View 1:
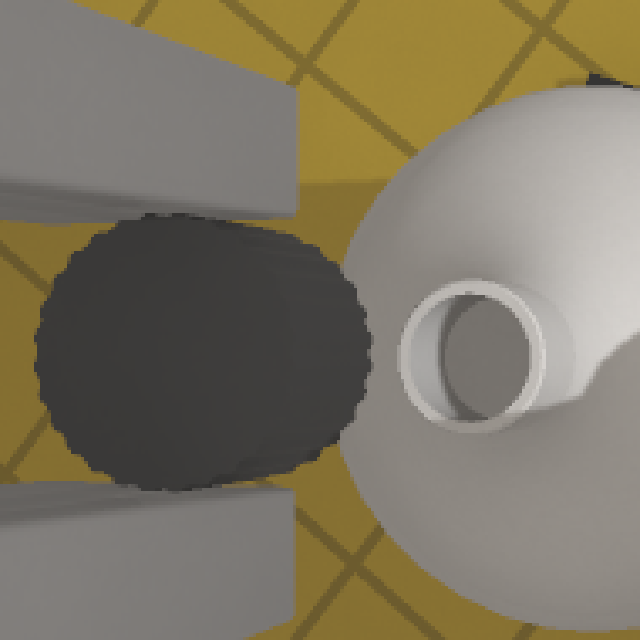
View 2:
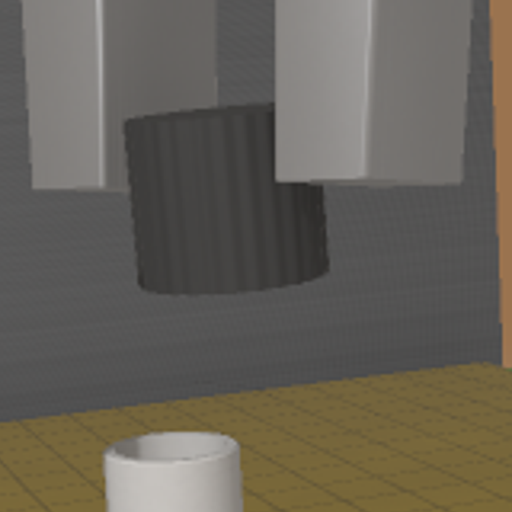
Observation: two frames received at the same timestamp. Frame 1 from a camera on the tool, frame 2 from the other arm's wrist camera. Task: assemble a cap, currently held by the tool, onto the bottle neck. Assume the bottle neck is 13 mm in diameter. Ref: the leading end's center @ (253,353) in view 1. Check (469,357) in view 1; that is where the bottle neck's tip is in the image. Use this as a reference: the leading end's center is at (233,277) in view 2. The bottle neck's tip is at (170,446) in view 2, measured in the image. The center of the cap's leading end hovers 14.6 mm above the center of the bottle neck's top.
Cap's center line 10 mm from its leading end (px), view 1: (201,352)
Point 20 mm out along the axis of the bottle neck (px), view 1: (382,358)
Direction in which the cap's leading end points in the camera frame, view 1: [0.18, 0.04, 0.98]
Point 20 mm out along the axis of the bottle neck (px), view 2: (157,237)
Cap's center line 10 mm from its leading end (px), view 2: (225,178)
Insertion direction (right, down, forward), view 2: [0.07, 0.99, 0.13]
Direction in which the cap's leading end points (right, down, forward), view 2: [0.10, 0.98, 0.17]
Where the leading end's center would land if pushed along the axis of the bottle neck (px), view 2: (242,419)
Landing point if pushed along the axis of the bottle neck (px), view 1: (326,353)
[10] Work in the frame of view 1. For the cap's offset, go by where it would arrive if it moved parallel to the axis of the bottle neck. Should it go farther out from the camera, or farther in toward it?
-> Farther in toward the camera, 12.7 mm.
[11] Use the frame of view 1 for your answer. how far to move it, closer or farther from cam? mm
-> closer, 12.7 mm
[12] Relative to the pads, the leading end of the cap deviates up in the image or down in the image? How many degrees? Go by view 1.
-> 0°
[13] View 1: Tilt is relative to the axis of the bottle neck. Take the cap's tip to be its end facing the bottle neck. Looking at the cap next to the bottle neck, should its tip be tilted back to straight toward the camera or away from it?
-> Its tip should be tilted back toward the camera.
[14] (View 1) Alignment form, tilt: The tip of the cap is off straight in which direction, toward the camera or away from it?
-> The tip is off straight by 3° away from the camera.
